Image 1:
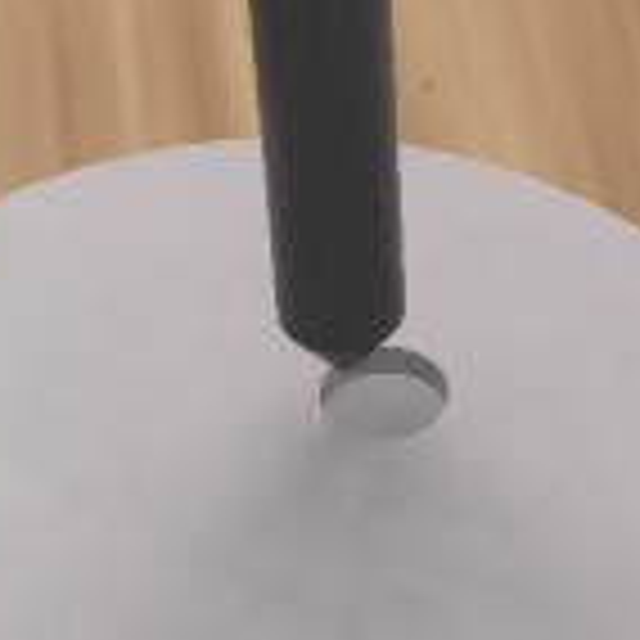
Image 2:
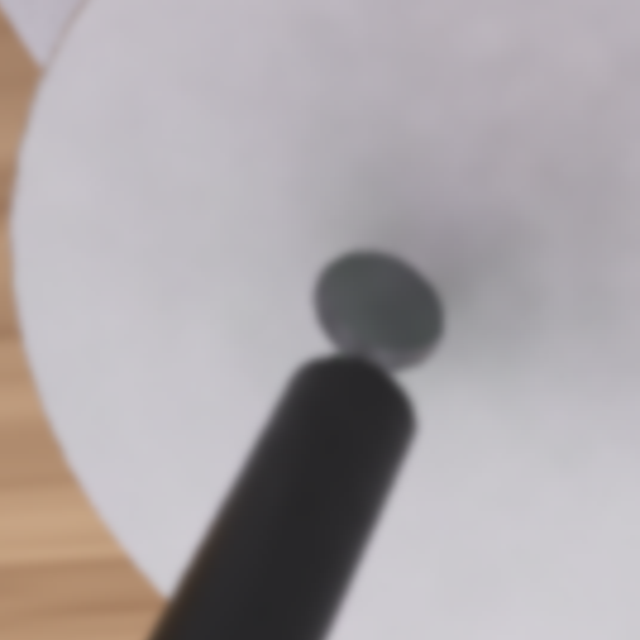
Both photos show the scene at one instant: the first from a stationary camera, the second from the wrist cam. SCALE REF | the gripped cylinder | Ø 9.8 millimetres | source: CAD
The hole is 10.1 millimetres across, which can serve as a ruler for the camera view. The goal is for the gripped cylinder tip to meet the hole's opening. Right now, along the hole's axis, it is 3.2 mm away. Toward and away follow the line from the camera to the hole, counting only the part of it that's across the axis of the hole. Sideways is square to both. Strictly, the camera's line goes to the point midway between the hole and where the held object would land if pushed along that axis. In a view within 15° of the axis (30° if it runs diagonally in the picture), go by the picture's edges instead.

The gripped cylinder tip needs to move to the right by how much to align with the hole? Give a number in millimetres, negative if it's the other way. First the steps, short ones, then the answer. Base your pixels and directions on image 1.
Tip at (345, 362), hole at (384, 392)
Gap along the axis ≈ 3.2 mm
Pushed straight in, it lands at (346, 391)
Its miss has a component of 37.9 px to the left
Scale that way ≈ 12.89 px/mm
Offset = 37.9 / 12.89 = 2.9 mm
=> 2.9

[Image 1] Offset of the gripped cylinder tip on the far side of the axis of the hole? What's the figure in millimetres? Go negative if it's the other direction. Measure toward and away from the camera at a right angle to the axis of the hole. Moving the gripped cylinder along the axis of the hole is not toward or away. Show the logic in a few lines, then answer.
Image 1: tip at (345, 362), hole at (384, 392)
Image 2: tip at (372, 370), hole at (378, 312)
Let g be the gap along the axis, d the offset away from image 1's camera, and s the offset to the right in image 1
s ≈ -2.9 mm
In image 1 it looks 2.4 mm out along the axis: 0.69 g + 0.72 d + 0.01 s = 2.4
In image 2 it looks 1.5 mm across the axis (right is positive): -0.8 d - 0.6 s = 1.5
Solving: g = 3.2 mm, d = 0.3 mm
=> 0.3
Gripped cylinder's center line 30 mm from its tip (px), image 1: (324, 62)
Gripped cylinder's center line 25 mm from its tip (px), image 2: (269, 579)
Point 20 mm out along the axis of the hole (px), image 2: (297, 463)
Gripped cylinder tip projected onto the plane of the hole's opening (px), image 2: (383, 347)
